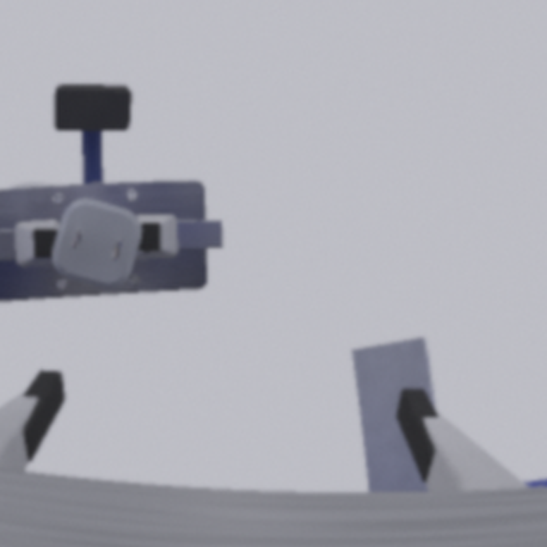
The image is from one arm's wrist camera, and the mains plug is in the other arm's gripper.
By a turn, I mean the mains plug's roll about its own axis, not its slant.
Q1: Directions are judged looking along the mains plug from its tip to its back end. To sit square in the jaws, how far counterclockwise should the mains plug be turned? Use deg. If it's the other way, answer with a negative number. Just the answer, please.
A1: 19

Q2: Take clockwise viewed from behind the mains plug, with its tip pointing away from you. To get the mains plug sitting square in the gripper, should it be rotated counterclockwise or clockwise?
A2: Clockwise

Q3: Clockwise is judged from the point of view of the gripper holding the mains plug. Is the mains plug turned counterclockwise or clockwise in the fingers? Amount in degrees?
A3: 19 deg counterclockwise

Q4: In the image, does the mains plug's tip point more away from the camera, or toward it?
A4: Toward
